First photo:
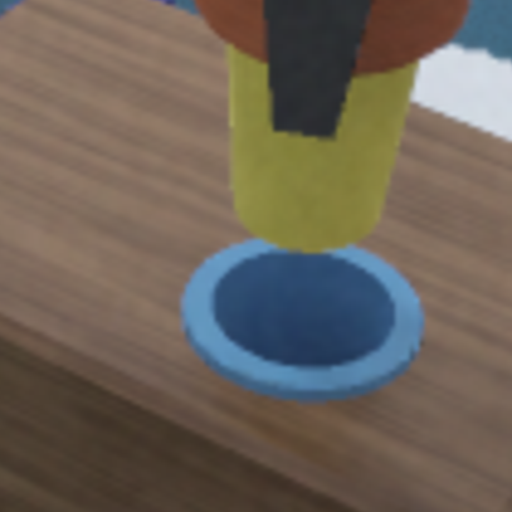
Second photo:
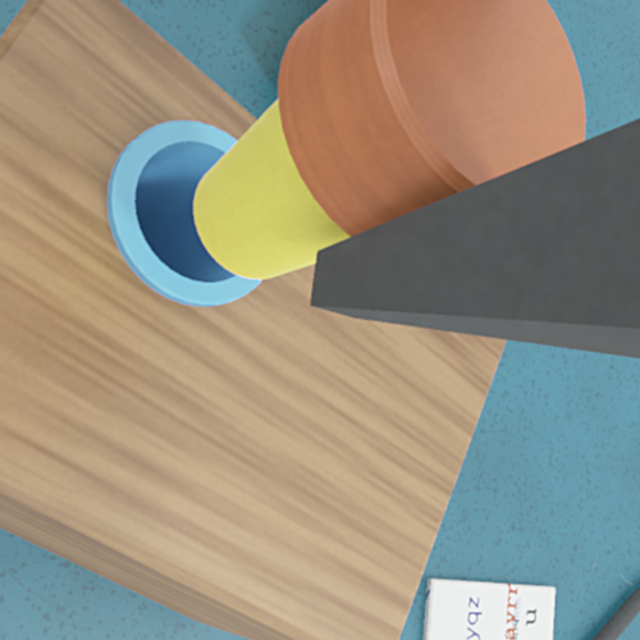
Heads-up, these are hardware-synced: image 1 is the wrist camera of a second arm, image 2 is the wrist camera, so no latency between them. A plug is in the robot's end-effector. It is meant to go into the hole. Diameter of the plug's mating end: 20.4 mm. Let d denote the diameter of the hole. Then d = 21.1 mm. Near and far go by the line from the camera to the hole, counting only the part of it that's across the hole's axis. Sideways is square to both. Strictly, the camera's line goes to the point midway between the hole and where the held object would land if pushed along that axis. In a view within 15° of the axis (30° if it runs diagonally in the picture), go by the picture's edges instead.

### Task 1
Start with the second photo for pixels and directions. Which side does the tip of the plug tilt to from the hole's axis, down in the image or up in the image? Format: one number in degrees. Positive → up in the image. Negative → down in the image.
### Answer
-4
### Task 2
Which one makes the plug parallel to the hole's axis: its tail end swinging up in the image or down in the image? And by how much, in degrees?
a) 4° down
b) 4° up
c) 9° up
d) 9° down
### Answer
a
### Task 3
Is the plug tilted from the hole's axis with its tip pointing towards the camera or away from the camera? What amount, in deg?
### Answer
3° towards
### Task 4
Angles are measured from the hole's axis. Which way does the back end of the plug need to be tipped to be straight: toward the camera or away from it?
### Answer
The back end needs to be tipped toward the camera.
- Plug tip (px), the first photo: (307,201)
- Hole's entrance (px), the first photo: (303,307)
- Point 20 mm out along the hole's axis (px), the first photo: (320,165)
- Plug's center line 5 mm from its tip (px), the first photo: (310,168)
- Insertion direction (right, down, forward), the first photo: [-0.01, 0.74, 0.67]
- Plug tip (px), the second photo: (248,220)
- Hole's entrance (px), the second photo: (202,211)
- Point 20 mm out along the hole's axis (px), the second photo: (274,174)
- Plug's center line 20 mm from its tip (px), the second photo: (335,166)
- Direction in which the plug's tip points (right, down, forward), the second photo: [-0.59, 0.17, 0.79]
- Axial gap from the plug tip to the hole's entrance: 12 mm
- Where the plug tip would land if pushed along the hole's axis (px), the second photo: (207,239)
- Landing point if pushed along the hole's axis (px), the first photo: (297,284)
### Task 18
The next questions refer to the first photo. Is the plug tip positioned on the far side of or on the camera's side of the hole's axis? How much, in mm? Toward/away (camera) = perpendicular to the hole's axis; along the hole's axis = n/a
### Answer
4 mm to the far side
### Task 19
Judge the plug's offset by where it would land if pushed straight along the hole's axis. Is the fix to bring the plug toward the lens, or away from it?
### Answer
Toward the lens, 4 mm.
